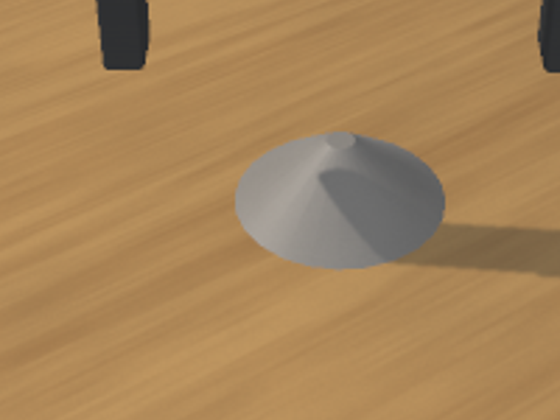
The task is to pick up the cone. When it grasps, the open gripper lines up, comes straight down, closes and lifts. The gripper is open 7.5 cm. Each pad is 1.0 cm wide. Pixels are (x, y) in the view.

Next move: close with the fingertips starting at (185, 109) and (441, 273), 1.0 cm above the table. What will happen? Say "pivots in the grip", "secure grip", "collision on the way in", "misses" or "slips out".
slips out
